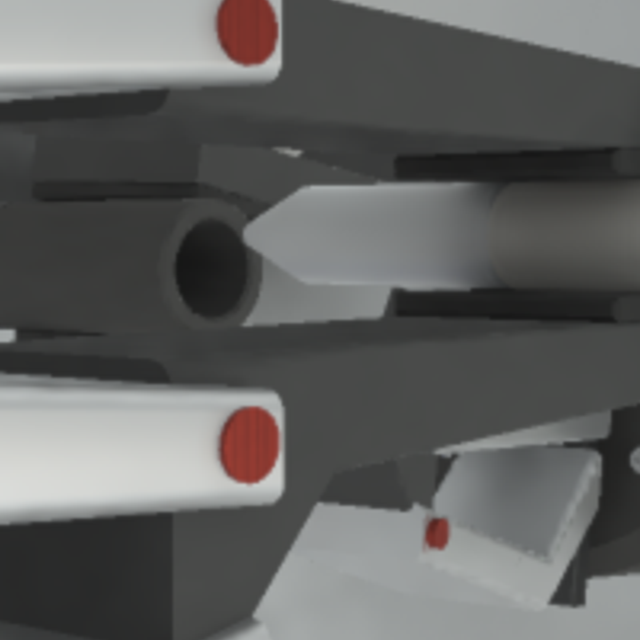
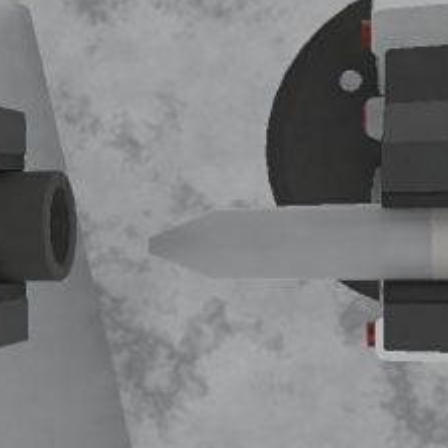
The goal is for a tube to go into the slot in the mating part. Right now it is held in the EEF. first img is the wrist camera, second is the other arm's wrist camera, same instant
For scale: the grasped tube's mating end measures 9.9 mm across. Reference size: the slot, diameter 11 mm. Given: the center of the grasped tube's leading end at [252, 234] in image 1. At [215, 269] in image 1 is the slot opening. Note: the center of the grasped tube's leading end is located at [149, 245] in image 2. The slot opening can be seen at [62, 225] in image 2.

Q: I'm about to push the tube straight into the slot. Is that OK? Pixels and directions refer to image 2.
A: No. Shift the tube 2.9 mm up in the image and 5.7 mm closer to the camera. Then guide it straight in.
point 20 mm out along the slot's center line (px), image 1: [350, 270]
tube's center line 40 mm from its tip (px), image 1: [556, 235]
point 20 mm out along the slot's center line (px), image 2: [208, 223]
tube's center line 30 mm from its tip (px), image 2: [379, 241]
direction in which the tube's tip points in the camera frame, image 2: [-0.93, 0.02, 0.36]
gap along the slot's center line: 11.0 mm
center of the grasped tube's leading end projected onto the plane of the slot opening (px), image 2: [74, 246]
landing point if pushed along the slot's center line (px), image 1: [179, 234]
